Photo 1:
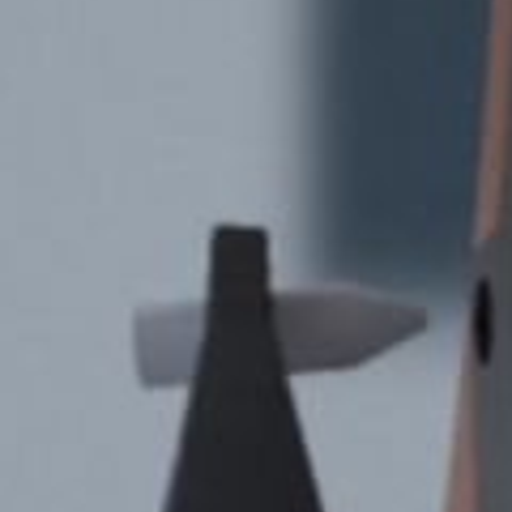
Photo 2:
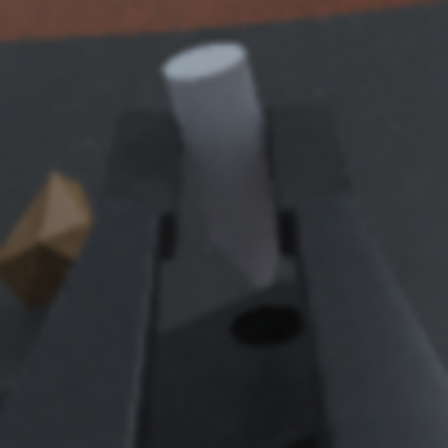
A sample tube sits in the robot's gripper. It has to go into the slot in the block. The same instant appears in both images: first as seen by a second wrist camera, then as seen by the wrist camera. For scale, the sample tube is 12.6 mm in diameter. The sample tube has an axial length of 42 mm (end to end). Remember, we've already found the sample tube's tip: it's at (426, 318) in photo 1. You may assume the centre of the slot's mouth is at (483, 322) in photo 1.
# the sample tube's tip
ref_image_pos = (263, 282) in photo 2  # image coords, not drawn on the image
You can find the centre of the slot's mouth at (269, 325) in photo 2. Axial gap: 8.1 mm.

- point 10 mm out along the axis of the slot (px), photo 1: (415, 322)
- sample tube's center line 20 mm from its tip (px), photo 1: (290, 332)
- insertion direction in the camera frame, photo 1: [1.00, -0.01, 0.00]
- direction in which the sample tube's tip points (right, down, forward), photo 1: [0.99, -0.10, -0.05]
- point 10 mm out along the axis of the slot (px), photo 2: (262, 277)
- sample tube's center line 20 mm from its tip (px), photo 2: (236, 182)
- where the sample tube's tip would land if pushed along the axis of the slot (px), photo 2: (268, 320)
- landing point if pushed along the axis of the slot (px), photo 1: (481, 317)

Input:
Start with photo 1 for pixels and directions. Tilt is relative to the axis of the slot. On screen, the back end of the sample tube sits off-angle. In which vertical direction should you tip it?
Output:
Up

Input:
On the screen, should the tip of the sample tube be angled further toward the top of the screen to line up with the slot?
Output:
No

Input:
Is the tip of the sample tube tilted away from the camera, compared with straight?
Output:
No

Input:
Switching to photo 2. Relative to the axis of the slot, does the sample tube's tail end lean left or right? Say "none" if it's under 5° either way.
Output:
left

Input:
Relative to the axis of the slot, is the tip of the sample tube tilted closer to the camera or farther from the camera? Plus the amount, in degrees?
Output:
0.5° closer
